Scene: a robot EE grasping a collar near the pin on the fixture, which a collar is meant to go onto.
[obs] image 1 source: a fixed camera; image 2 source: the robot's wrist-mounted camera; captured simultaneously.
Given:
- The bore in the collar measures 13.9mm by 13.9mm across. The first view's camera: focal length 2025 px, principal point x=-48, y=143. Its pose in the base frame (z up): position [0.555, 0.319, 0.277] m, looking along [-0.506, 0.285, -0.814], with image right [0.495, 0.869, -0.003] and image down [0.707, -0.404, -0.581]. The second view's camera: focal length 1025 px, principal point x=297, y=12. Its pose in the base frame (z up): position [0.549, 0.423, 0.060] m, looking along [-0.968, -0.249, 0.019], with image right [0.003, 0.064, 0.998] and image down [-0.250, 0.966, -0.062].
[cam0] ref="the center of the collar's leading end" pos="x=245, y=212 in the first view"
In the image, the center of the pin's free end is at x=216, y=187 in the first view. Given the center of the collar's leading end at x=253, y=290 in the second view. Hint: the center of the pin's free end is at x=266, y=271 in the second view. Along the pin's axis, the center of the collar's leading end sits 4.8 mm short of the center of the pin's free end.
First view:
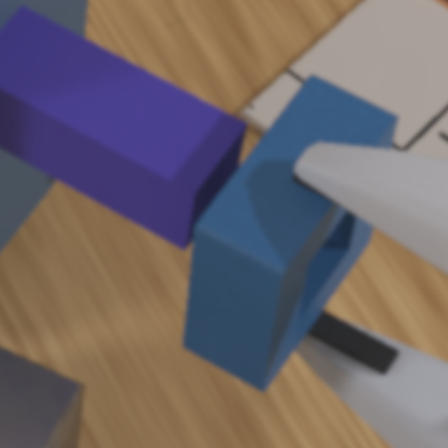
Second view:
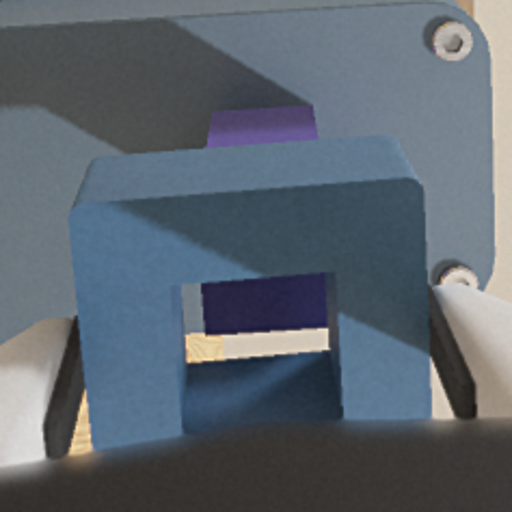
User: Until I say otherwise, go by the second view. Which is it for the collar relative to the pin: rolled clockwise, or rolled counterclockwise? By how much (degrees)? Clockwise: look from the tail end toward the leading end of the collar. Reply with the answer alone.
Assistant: 0°
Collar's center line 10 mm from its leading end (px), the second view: x=257, y=341

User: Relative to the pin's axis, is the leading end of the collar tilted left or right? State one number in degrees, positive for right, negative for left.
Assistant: -2

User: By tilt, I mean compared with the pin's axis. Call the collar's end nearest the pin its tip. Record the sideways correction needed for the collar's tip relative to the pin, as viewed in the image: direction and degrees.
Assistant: Right, 2°
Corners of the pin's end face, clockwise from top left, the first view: x=247, y=123, x=236, y=182, x=185, y=251, x=194, y=194
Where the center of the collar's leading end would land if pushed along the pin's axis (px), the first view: x=213, y=195
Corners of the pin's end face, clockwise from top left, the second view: x=194, y=213, x=329, y=204, x=335, y=327, x=204, y=336
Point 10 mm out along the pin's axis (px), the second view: x=266, y=319
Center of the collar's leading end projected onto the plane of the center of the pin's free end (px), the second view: x=254, y=268
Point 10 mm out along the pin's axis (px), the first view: x=283, y=224

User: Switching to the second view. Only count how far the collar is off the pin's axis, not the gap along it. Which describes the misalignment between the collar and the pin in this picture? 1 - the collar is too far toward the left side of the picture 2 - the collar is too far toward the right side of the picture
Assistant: 1

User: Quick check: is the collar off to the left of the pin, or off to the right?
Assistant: It's off to the left.

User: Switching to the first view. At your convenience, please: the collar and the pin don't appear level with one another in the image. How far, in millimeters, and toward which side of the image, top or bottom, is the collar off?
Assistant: Toward the bottom, 1.0 mm

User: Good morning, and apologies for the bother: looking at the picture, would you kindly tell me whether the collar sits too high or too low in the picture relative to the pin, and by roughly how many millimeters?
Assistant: Too low, by 1.0 mm
